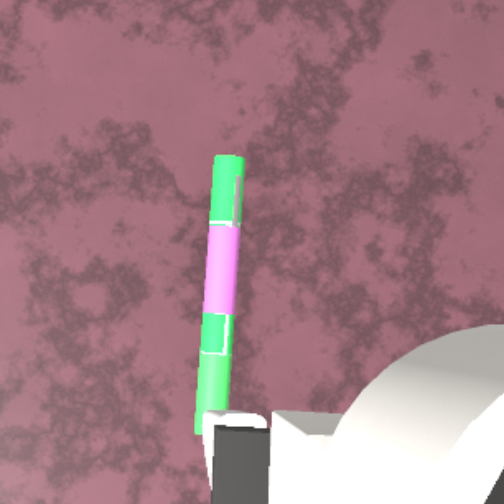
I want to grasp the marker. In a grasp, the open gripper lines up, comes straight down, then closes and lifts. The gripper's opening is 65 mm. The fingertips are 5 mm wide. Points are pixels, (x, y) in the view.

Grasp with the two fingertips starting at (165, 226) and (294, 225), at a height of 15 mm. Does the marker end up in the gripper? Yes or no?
No
